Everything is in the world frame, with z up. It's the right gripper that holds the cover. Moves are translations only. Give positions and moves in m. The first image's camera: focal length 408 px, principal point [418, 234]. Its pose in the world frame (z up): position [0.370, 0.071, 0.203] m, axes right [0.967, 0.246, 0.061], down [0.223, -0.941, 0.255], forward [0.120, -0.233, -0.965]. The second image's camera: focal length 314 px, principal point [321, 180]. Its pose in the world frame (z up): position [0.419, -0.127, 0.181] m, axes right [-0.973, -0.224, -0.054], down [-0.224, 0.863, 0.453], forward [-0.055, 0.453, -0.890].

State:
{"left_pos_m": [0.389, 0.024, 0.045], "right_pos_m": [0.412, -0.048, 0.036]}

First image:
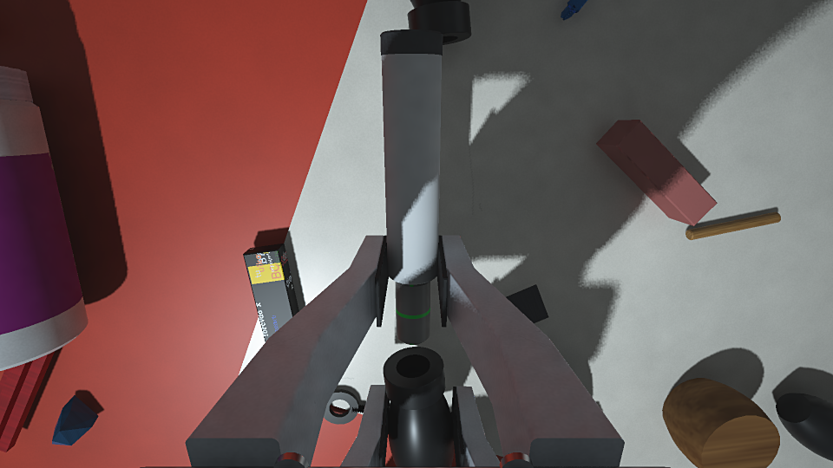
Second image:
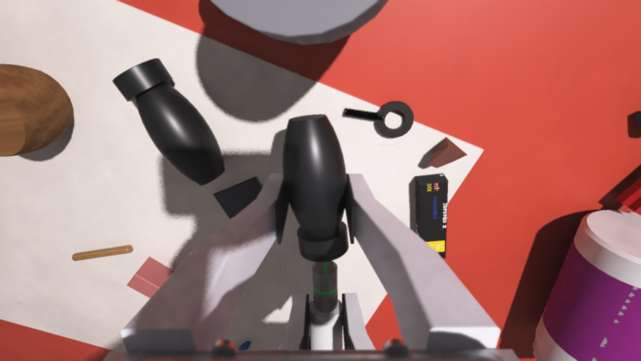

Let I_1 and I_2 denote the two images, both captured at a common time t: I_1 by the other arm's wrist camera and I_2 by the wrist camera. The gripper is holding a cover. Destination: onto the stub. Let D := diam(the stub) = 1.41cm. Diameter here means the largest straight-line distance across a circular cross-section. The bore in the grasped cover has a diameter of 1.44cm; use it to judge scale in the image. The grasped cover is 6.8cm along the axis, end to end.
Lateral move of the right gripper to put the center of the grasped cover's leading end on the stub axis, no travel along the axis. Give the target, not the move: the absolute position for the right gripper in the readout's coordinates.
[0.412, -0.048, 0.033]

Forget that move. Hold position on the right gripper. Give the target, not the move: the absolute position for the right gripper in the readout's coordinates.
[0.412, -0.048, 0.036]
